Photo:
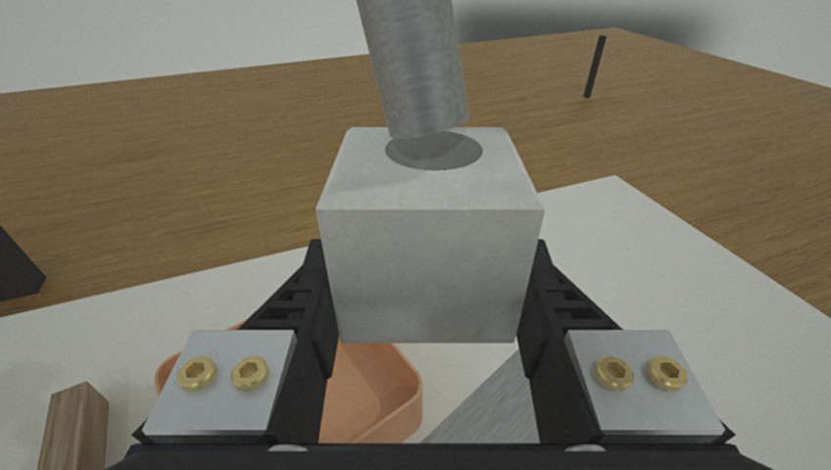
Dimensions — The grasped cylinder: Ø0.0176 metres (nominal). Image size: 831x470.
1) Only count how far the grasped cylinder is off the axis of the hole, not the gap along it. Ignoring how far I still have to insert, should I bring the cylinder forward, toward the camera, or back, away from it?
I should bring it forward.
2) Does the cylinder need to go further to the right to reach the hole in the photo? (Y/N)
Y
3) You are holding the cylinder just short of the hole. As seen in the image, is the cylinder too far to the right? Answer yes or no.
No
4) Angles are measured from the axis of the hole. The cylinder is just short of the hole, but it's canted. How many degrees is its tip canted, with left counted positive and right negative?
-13°
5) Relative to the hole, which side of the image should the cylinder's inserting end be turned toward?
Left
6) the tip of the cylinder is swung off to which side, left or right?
right
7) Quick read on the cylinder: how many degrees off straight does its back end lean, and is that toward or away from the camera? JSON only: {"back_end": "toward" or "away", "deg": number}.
{"back_end": "away", "deg": 10}
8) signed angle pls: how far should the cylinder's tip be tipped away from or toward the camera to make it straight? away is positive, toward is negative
+10°
